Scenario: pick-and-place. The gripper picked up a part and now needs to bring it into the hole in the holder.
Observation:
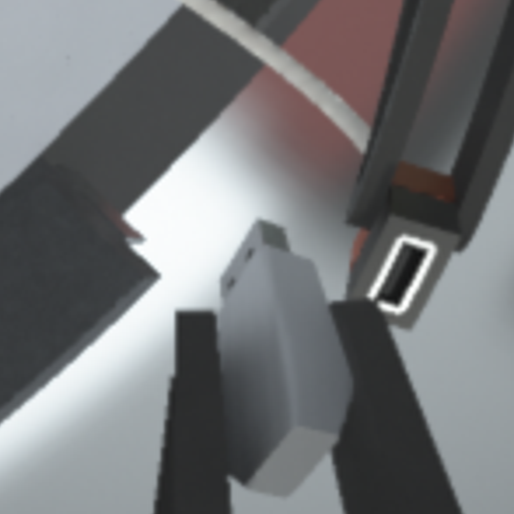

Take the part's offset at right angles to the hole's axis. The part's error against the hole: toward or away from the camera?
Toward
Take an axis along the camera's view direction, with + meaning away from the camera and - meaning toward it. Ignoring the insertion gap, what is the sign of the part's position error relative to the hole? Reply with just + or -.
-
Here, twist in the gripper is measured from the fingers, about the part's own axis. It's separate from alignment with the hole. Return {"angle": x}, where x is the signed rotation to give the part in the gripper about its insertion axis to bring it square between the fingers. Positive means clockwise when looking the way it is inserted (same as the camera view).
{"angle": -25.9}
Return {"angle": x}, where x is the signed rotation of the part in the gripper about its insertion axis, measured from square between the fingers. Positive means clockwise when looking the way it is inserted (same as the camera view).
{"angle": 25.9}
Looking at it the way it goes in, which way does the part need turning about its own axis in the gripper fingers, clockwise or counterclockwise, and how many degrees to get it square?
25.9° counterclockwise
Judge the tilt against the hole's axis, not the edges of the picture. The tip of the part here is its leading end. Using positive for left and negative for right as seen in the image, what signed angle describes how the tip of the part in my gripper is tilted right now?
15.9°
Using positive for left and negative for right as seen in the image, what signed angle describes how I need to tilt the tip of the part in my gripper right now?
-15.9°
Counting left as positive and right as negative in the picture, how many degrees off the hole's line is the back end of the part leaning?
-15.9°
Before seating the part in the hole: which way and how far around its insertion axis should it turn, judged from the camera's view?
counterclockwise 6.8°
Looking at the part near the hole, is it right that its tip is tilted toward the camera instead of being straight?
Yes
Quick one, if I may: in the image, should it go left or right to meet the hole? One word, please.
right
